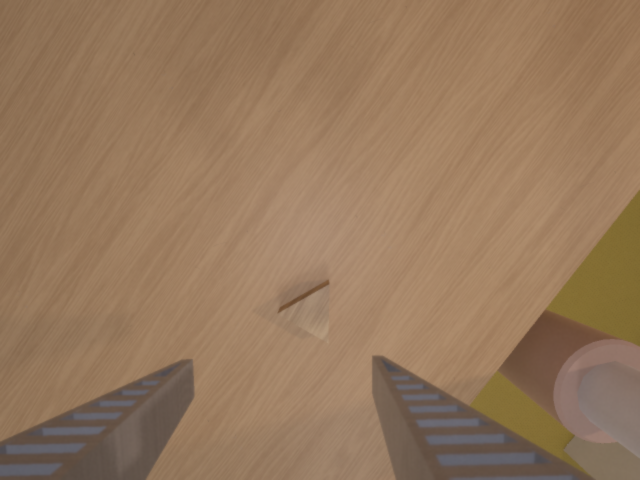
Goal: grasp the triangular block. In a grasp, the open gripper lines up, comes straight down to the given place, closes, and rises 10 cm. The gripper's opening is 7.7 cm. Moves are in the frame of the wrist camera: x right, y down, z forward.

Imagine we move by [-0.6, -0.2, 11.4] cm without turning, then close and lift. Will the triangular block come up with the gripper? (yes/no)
yes
